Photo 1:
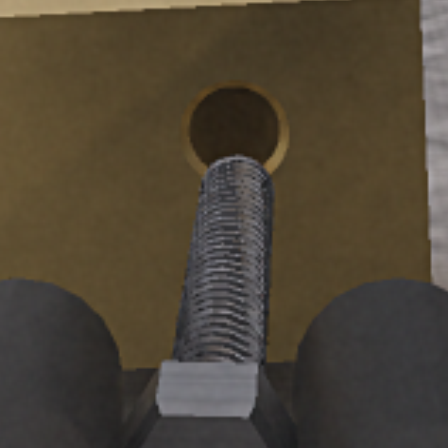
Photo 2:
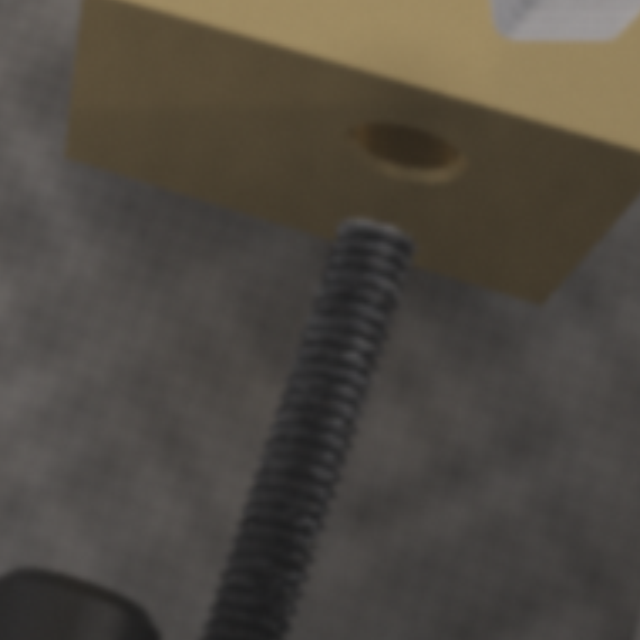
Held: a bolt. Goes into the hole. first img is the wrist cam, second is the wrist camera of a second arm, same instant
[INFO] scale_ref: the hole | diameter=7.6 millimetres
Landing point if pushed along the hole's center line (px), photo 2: (396,168)
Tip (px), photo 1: (237,189)
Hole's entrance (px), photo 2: (403,153)
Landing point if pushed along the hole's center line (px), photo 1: (237,167)
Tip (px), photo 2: (378,233)
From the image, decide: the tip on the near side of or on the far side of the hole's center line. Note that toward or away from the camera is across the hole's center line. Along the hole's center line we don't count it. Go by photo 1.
Far side
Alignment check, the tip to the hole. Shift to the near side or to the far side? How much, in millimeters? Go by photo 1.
2.9 mm to the near side
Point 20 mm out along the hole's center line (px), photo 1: (233,217)
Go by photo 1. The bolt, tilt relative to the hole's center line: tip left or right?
Right
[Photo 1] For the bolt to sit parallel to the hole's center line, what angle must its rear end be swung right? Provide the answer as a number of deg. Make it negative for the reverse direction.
2
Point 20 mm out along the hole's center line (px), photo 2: (334,404)
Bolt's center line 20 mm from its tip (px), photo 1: (224,304)
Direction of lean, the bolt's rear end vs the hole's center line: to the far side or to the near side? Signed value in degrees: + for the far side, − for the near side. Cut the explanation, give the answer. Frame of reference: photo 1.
4
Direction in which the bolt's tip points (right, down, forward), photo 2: [0.38, -0.88, 0.29]
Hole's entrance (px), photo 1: (234,133)
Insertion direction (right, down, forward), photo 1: [0.02, -0.16, 0.99]
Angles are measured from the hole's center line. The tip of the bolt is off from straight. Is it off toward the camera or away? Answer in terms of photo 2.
toward
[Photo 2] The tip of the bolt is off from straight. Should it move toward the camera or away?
away
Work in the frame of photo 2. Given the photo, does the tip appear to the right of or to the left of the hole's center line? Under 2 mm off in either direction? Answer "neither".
neither
